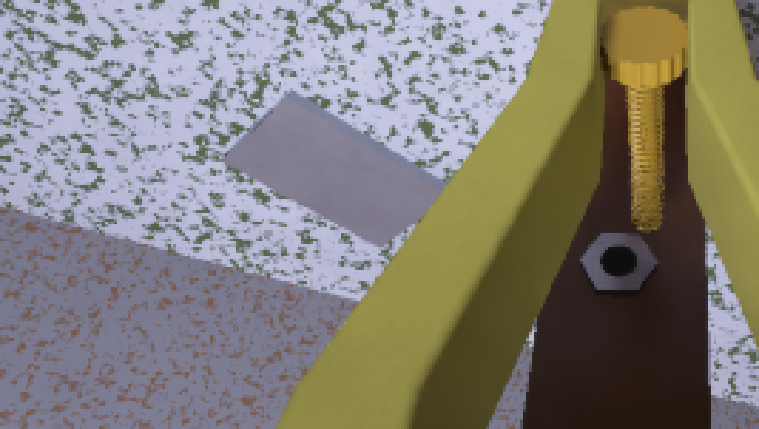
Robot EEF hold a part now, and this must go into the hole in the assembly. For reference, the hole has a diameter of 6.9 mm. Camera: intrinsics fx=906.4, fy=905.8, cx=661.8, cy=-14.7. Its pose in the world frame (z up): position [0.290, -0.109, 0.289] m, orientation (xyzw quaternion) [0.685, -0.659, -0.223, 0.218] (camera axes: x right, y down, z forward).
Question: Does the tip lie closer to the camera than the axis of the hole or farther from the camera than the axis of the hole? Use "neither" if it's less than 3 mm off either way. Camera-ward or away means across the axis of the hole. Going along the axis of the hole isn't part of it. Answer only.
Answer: Farther

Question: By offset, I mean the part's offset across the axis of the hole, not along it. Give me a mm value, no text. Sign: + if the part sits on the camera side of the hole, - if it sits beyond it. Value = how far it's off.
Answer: -3.6

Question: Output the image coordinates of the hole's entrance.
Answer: [618, 260]

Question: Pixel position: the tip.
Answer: [647, 220]

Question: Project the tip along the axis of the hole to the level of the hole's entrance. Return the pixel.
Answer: [646, 245]

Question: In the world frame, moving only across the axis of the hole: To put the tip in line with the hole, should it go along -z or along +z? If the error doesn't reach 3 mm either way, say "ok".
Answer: +z

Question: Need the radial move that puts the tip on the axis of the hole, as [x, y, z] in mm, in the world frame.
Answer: [0.0, 5.0, 3.8]

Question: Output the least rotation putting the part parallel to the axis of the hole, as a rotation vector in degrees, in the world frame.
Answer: [0, 0, -2]

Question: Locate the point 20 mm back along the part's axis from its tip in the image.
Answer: [646, 143]

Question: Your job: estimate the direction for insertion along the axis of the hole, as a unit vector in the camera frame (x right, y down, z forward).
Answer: [-0.03, 0.81, 0.59]

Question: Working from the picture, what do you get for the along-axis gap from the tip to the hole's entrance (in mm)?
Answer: 7.2

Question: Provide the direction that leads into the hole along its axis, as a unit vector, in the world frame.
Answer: [-1.00, 0.00, 0.00]

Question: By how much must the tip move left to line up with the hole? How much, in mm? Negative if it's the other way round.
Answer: 5.1

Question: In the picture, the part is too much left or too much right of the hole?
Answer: Too much right

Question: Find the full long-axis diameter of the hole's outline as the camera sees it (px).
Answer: 37

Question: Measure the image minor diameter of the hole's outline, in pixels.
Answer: 31

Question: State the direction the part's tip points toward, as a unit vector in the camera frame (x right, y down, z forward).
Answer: [0.00, 0.81, 0.59]
